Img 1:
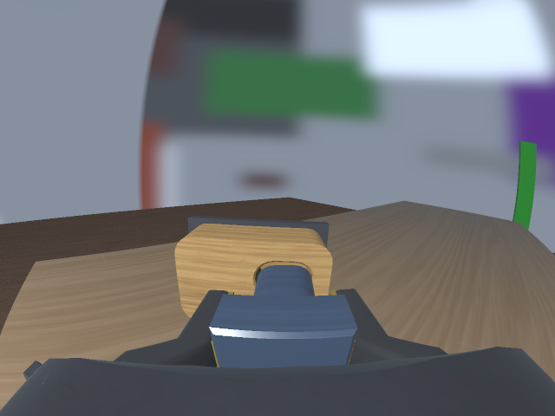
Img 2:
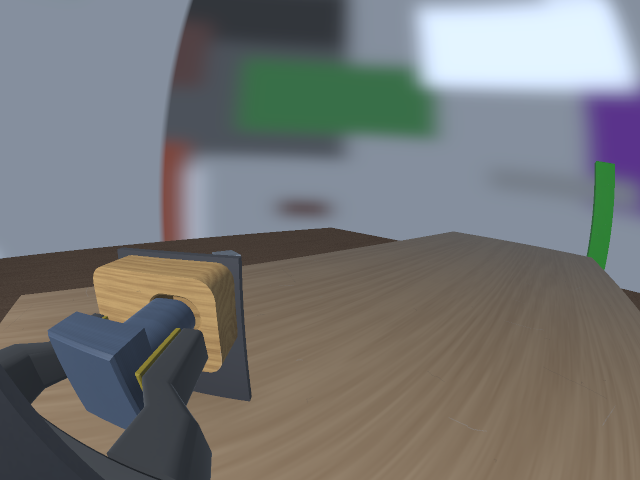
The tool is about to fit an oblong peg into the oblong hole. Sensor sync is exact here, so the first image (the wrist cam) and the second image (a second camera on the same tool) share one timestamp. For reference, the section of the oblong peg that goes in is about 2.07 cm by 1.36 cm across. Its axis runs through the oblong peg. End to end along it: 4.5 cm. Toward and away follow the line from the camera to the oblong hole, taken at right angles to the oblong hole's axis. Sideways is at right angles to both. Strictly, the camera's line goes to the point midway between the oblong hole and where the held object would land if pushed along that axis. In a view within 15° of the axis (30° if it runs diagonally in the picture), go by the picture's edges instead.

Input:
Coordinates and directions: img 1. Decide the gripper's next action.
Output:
Tilt the oblong peg's back end 3 degrees toward the viewer, pivoting on its tip. Twist it 3 degrees clockwise, as seen from its back end. Shift the oblong peg 1 mm away from the viewer. Then slide it straight in.
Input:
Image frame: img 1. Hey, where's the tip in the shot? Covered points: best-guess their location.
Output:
[284, 279]
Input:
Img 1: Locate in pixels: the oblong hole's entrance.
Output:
[283, 280]
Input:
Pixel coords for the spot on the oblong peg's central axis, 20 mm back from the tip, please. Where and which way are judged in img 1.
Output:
[284, 311]
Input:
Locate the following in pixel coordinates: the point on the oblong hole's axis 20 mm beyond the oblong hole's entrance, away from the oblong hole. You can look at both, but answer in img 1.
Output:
[285, 310]
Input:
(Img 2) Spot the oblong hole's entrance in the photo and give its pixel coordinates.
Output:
[173, 315]
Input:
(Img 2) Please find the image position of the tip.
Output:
[173, 314]
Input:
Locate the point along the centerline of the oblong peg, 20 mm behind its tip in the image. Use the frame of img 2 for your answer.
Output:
[143, 342]
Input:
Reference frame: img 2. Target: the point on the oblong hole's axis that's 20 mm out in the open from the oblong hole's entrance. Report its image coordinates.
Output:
[145, 341]
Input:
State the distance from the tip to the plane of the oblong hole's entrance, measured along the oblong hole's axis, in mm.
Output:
1
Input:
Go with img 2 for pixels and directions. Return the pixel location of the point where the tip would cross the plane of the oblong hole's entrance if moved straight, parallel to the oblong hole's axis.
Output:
[173, 313]
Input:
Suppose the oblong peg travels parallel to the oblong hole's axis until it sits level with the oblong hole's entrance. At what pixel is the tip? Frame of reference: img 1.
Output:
[284, 278]
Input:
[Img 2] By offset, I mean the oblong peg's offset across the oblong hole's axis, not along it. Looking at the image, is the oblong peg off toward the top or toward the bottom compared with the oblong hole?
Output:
It's off toward the top of the image.
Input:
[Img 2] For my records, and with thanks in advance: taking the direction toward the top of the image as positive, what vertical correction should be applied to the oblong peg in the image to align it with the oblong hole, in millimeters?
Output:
-1 mm
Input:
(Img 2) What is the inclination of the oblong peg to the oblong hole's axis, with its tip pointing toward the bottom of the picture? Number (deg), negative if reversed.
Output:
-1
